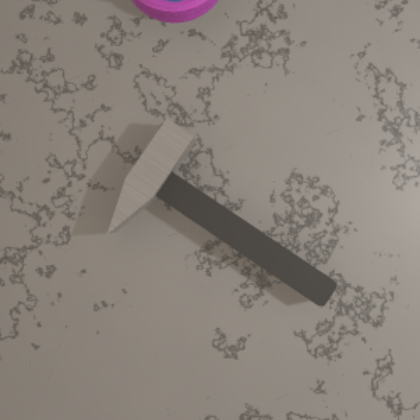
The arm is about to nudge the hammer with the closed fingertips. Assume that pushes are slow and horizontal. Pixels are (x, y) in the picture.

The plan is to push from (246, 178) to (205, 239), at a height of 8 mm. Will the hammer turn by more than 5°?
Yes

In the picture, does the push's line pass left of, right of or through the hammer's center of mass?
Right of it
